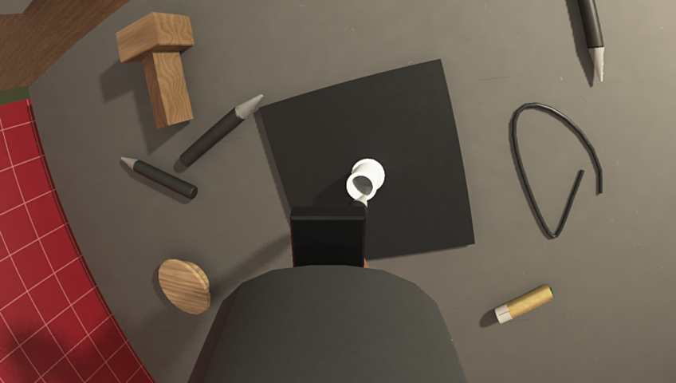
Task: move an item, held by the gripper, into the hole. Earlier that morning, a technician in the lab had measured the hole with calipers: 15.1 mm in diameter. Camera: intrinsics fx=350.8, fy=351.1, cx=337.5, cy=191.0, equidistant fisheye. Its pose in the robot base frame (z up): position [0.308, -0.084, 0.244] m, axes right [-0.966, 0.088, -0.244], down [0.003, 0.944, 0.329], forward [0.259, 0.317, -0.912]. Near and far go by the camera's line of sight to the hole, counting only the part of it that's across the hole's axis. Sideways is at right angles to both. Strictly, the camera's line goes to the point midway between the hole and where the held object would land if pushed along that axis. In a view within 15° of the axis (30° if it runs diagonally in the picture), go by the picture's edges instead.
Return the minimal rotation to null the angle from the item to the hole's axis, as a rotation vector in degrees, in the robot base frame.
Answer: [0, 0, 0]

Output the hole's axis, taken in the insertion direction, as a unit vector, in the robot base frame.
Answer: [0.00, 0.00, -1.00]

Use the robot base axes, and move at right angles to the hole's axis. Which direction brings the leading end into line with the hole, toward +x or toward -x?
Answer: +x

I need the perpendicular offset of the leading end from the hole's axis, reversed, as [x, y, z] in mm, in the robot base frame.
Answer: [3.1, -3.9, 0.0]

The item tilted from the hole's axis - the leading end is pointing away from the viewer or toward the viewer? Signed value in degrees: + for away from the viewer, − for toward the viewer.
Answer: 0

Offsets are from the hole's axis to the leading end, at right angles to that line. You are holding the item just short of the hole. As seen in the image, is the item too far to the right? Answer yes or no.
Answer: Yes

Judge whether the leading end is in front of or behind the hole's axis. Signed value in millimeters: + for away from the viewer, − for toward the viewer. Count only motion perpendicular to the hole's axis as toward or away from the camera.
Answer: 1.8

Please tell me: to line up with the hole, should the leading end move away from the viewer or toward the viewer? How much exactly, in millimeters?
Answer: toward, 1.8 mm

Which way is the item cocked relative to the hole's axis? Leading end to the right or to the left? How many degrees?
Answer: 0 degrees
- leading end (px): (364, 196)
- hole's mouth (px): (361, 186)
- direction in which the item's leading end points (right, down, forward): [0.24, -0.33, 0.91]
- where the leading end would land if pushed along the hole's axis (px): (366, 192)
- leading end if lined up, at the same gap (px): (359, 190)
